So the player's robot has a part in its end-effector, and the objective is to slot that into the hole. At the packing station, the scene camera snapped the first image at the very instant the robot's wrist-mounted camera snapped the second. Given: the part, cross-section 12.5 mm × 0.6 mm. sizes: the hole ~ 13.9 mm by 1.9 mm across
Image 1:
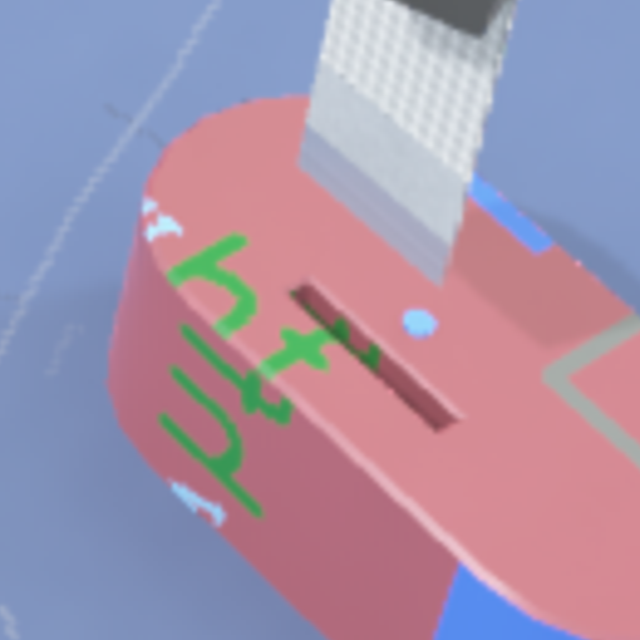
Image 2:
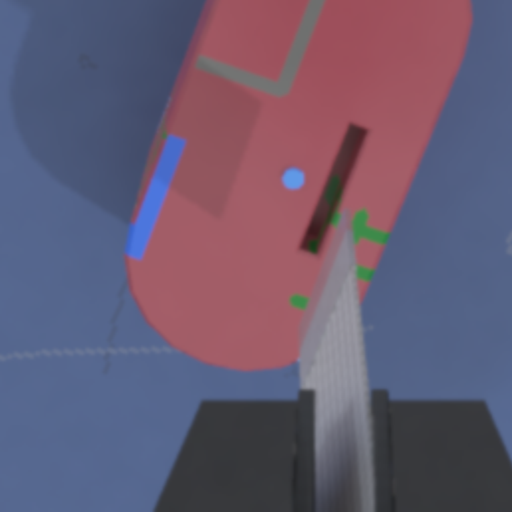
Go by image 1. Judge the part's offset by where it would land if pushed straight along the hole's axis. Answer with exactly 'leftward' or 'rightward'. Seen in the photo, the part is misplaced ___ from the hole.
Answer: leftward

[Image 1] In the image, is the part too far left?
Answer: Yes

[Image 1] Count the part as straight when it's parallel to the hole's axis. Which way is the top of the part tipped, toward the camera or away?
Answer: toward

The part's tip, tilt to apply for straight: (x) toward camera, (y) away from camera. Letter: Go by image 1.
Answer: x

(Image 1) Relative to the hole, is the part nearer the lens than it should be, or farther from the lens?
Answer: Farther

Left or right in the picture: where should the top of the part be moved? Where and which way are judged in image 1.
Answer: Right
